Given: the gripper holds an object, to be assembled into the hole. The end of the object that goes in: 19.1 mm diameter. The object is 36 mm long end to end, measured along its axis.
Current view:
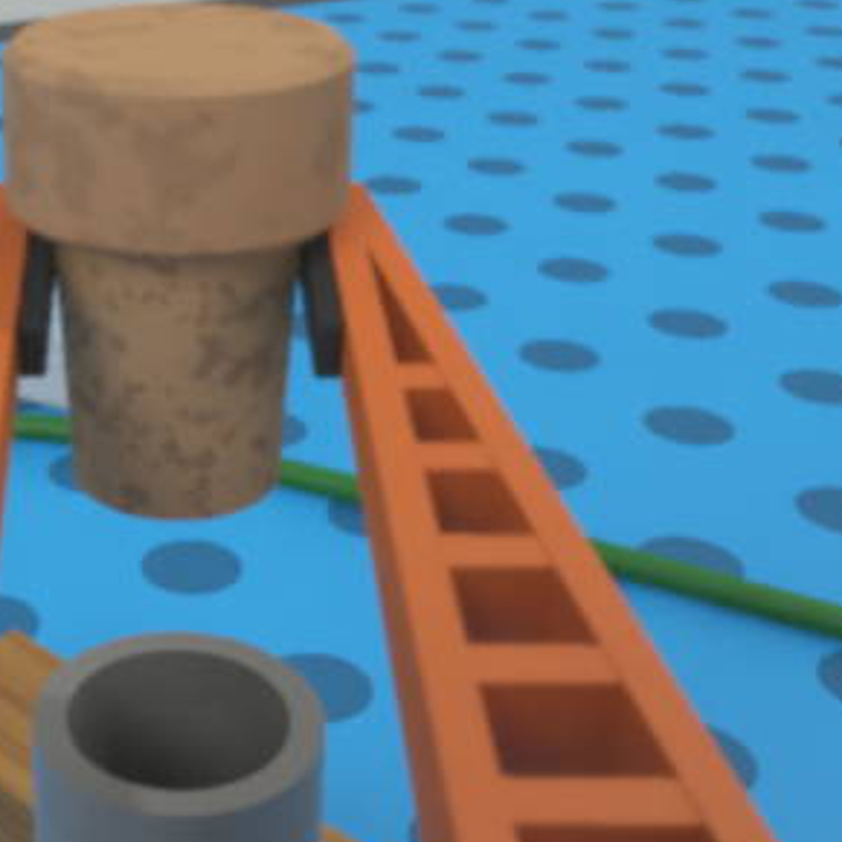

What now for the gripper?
It's lined up and straight, so guide it straight in.
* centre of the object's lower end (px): [176, 469]
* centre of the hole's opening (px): [177, 715]
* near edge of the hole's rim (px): [177, 790]
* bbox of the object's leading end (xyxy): [74, 422, 279, 521]
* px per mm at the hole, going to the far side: 7.2
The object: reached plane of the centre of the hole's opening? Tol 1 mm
no
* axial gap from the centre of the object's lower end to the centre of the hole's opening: 23.9 mm
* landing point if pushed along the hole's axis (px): [175, 716]
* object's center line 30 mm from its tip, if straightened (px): [177, 118]
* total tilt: 0°
